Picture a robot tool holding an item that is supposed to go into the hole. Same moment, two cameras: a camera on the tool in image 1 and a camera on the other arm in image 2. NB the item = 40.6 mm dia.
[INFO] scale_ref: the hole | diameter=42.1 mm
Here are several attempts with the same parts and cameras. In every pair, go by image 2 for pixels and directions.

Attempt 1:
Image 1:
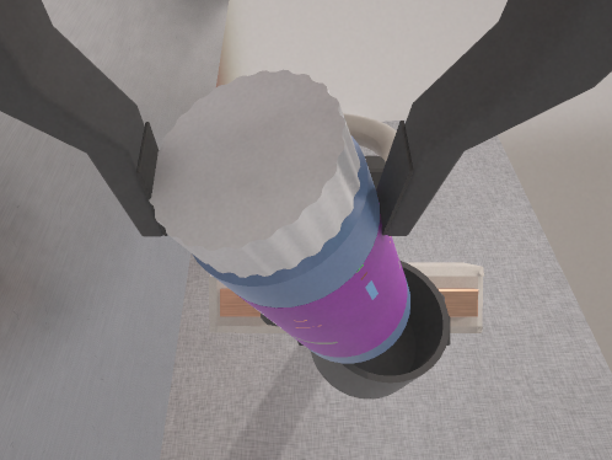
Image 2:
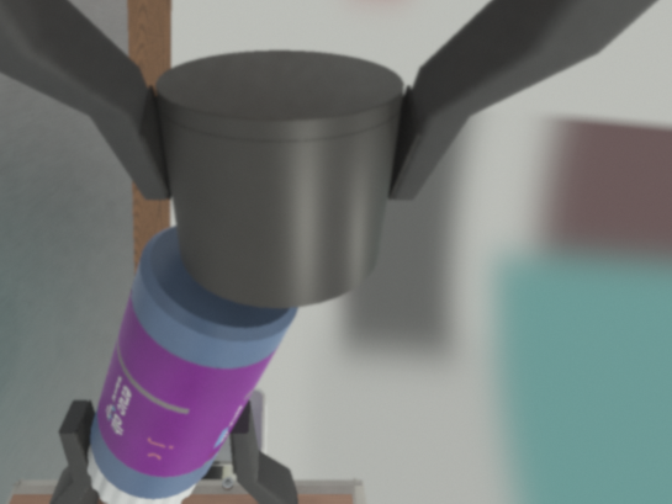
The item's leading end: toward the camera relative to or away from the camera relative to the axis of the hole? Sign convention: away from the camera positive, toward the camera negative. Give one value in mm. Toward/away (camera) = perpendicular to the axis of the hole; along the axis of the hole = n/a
-0.1

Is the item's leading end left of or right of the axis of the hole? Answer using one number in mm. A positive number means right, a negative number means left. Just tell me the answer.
-13.1

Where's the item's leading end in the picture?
(226, 268)

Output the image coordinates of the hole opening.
(279, 237)

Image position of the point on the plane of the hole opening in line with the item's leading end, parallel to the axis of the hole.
(224, 240)

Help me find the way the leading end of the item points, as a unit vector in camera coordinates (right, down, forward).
[0.37, -0.79, -0.49]

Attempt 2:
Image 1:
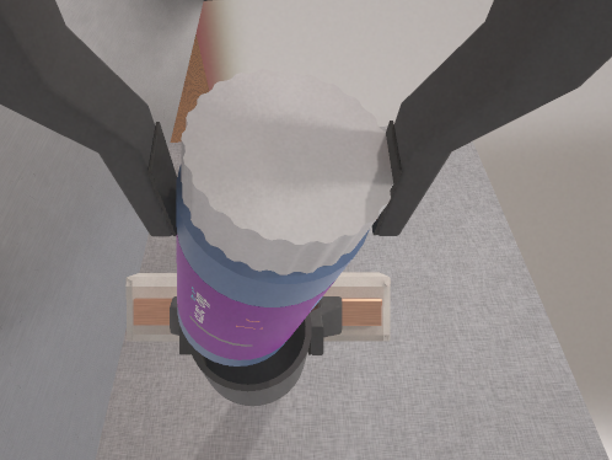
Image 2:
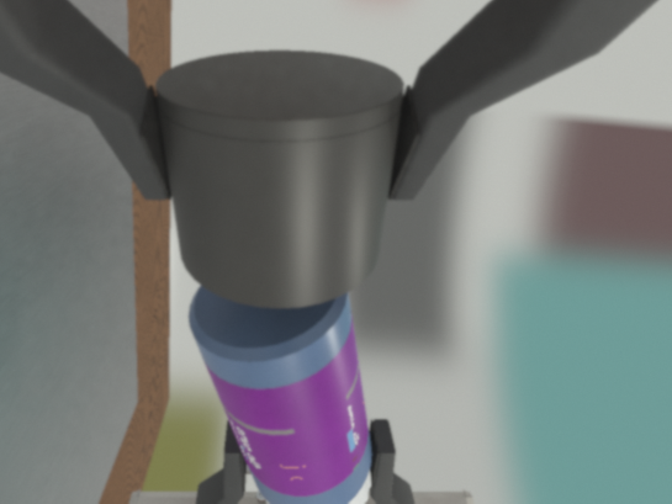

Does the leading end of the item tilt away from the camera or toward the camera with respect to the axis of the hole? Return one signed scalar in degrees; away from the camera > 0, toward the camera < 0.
0.3

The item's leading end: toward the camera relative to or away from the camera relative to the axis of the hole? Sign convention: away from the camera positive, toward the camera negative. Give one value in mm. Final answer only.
-2.0

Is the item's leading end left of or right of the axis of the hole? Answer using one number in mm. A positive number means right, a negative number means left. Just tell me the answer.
-3.7

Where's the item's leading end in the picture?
(265, 289)

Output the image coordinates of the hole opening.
(279, 237)

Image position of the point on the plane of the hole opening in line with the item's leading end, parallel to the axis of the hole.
(264, 242)

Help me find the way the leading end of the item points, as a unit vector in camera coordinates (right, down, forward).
[-0.19, -0.84, -0.51]

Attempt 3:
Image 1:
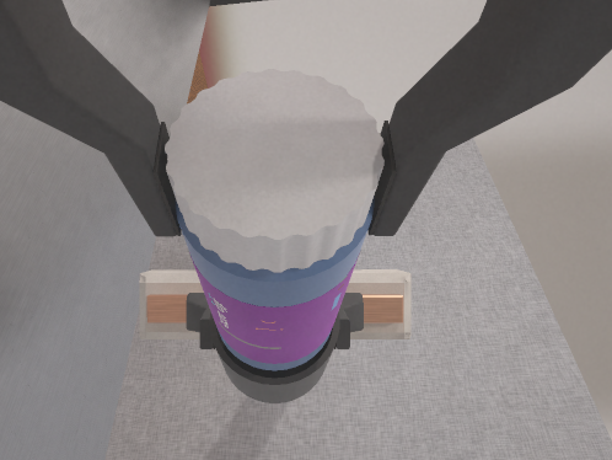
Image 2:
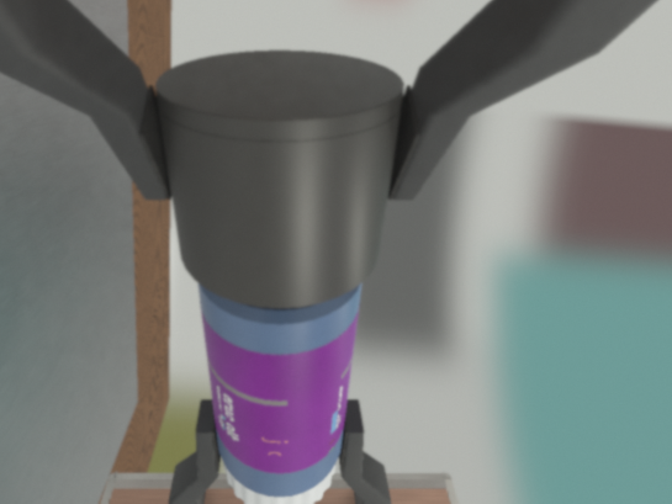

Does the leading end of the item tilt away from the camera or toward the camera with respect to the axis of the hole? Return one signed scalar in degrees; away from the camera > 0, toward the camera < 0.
0.0

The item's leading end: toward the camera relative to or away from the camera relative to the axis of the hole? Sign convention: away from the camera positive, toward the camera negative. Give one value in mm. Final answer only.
0.0

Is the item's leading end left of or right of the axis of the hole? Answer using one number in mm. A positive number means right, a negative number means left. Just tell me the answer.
0.0

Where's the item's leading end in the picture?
(279, 256)

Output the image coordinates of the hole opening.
(279, 237)

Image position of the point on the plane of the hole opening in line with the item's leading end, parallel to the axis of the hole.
(279, 237)

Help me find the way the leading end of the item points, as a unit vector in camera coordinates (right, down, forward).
[0.00, -0.85, -0.52]

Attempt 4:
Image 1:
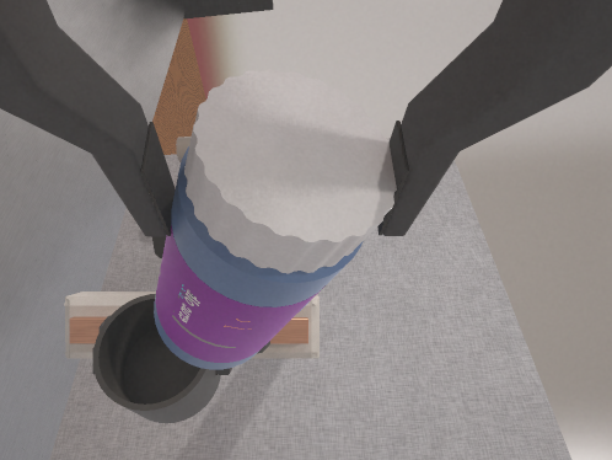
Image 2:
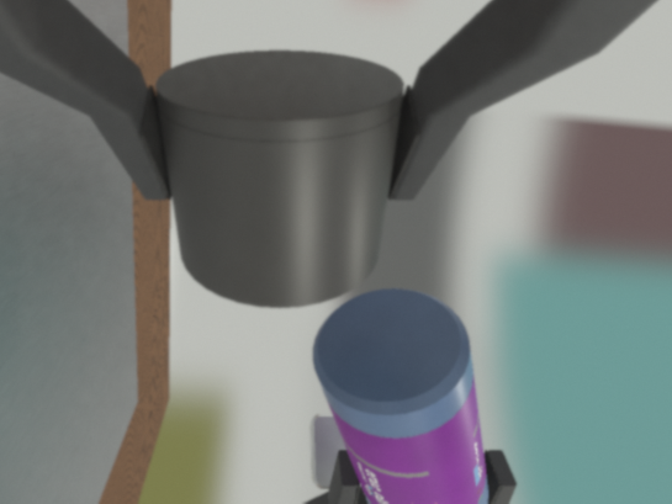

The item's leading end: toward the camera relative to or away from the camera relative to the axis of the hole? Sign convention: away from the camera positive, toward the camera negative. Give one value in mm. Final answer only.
-0.5

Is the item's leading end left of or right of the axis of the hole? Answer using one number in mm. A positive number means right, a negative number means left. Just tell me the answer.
28.1

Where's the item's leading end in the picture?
(385, 338)

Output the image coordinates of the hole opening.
(279, 237)

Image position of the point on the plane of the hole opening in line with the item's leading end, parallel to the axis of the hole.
(401, 250)

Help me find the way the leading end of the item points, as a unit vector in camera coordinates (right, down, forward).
[-0.30, -0.82, -0.50]

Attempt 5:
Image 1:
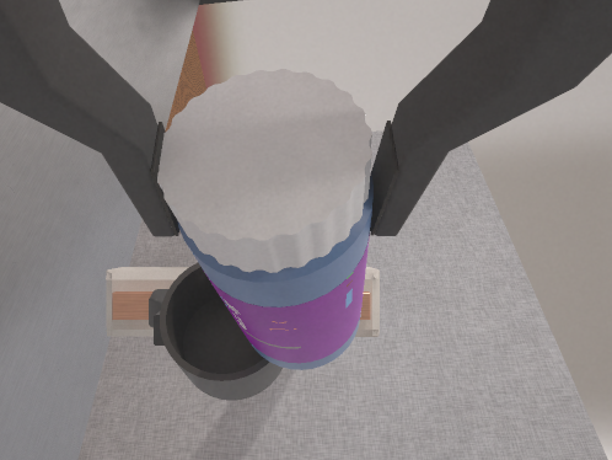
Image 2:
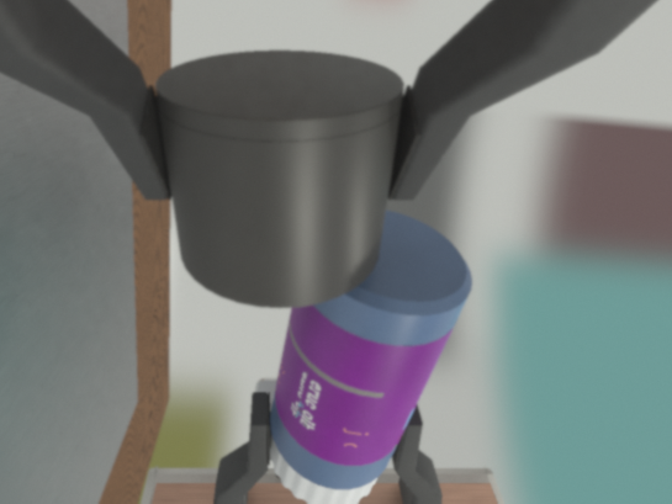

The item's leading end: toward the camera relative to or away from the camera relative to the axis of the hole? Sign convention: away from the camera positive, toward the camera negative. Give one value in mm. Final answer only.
4.6

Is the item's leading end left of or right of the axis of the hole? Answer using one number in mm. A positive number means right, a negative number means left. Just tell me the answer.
26.1

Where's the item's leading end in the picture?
(389, 248)

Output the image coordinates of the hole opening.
(279, 237)

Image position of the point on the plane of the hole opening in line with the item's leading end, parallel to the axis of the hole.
(391, 236)

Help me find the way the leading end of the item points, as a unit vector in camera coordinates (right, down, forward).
[0.13, -0.84, -0.52]
